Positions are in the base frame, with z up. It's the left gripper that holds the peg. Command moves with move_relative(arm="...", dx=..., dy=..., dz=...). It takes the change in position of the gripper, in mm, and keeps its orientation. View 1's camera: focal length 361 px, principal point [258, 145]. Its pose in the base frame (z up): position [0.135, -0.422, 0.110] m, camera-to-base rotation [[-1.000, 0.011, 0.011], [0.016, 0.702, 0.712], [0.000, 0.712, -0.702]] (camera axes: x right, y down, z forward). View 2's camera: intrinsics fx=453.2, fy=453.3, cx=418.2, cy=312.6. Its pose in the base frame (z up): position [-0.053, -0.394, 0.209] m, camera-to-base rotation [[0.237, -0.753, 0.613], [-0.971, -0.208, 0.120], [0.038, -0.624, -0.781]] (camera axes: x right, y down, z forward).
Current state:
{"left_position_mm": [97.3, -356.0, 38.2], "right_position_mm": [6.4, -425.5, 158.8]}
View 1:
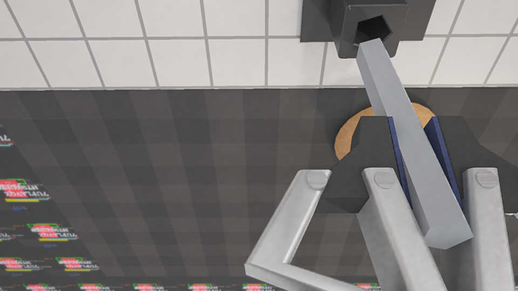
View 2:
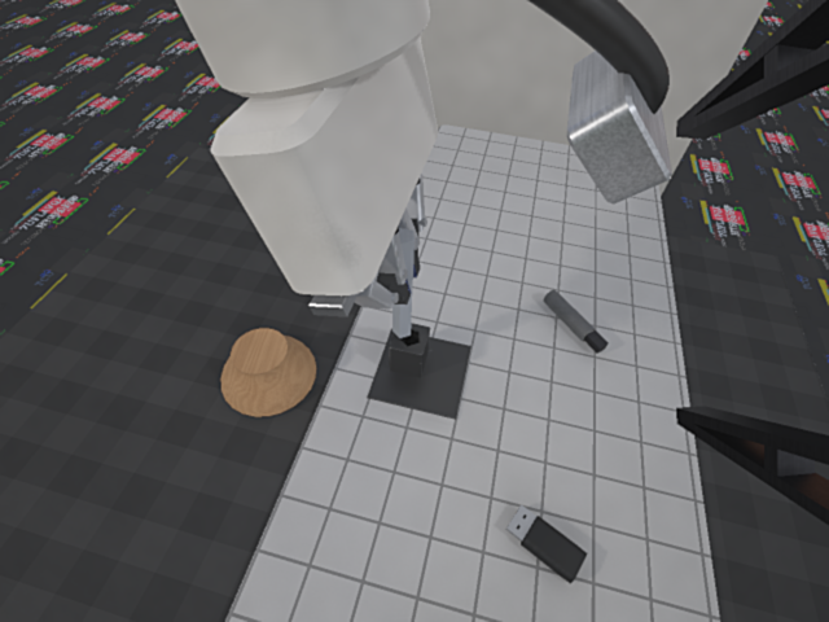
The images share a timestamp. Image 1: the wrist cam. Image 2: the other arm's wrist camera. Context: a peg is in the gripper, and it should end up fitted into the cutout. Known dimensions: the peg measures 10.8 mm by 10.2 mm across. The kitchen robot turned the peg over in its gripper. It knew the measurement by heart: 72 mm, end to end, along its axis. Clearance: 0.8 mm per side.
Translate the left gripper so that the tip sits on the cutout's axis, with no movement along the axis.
move_relative(arm="left", dx=-0.3, dy=-4.8, dz=0.0)
